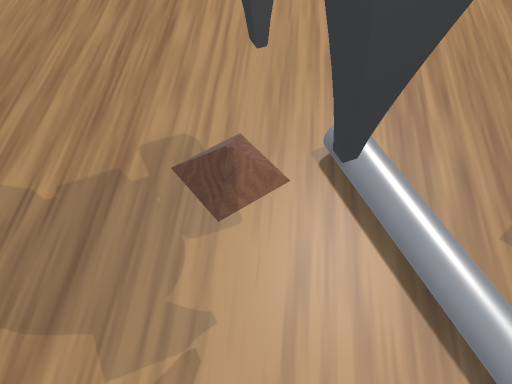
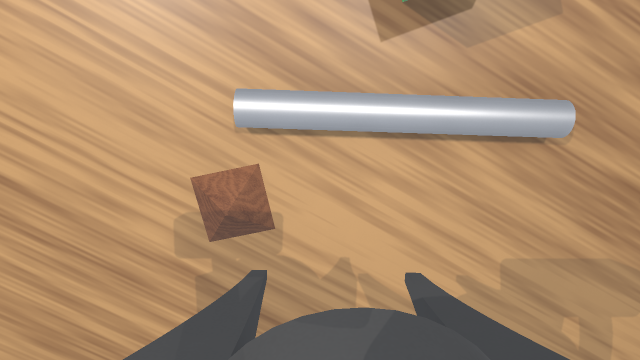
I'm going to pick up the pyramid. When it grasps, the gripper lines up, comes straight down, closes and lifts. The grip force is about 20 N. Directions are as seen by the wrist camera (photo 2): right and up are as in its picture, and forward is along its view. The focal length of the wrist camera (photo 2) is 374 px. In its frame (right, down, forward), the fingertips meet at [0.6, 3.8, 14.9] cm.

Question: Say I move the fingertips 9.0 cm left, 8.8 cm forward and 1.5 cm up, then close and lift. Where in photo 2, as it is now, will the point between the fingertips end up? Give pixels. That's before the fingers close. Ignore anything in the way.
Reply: [188, 215]

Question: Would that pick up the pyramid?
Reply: No

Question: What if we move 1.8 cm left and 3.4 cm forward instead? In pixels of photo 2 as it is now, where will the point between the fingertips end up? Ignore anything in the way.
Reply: [297, 257]

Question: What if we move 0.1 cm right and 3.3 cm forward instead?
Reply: [335, 258]
